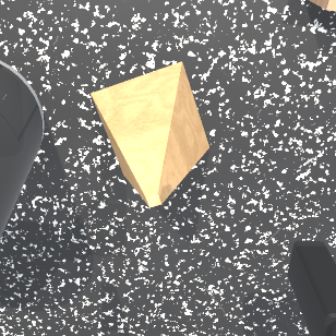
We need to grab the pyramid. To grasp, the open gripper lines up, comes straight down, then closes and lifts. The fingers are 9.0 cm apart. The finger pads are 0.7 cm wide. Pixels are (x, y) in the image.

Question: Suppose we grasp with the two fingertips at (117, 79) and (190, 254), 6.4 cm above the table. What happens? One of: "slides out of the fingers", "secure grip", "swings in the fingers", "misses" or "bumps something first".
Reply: secure grip
